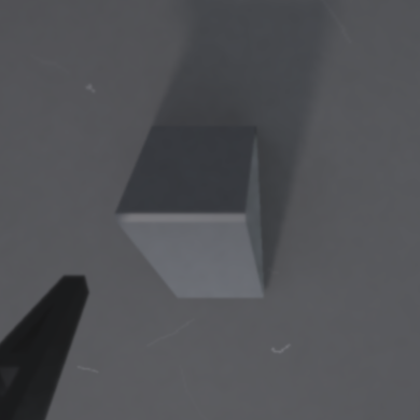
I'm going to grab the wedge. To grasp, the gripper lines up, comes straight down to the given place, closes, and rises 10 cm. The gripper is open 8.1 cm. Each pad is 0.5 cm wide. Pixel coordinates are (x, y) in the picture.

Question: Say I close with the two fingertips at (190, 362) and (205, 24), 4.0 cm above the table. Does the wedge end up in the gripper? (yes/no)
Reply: no
